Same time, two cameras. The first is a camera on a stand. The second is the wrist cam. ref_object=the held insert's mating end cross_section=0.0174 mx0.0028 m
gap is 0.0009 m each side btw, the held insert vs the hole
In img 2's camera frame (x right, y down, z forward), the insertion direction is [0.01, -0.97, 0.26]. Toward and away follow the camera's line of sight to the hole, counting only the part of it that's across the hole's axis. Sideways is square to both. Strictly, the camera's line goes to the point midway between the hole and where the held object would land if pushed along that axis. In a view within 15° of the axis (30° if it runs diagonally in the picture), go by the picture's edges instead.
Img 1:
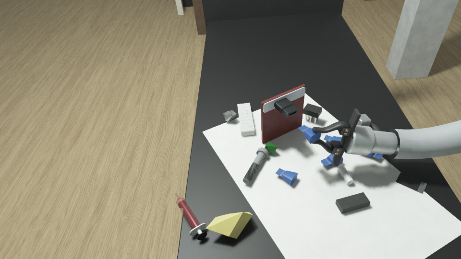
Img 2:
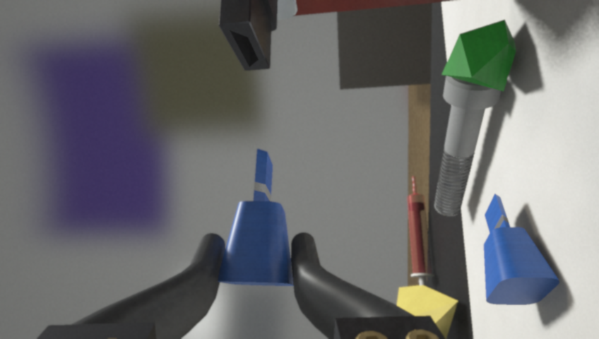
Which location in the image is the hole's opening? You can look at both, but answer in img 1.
(293, 113)
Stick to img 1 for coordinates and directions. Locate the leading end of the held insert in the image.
(300, 126)
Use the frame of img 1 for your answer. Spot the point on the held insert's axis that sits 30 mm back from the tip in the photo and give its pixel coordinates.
(312, 135)
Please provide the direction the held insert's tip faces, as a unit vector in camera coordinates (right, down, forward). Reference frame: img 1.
[-0.55, -0.53, 0.65]
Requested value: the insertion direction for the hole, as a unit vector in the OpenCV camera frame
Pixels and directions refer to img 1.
[-0.48, -0.57, 0.67]
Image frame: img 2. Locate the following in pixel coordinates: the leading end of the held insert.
(266, 158)
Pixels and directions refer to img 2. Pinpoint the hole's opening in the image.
(246, 49)
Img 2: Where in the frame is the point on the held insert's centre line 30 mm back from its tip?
(260, 252)
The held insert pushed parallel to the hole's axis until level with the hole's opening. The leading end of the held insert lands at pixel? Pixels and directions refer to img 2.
(269, 60)
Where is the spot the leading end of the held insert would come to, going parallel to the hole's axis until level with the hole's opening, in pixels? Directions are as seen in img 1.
(289, 116)
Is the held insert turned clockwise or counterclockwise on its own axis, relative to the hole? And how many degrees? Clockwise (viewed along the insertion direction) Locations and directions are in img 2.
Clockwise, 4.8°
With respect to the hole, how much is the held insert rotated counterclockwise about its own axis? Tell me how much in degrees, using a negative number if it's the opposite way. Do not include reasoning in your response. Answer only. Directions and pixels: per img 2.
-4.8
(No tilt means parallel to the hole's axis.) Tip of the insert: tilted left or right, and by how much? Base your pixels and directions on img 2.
Right by 1.6°
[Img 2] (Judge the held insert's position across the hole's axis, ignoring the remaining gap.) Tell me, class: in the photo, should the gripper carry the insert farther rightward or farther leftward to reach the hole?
It should carry it farther leftward.
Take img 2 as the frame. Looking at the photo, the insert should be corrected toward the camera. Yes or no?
Yes
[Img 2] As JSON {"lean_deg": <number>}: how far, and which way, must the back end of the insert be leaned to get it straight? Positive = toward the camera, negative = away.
{"lean_deg": -4.1}
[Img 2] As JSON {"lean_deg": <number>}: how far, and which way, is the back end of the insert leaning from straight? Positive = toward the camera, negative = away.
{"lean_deg": 4.1}
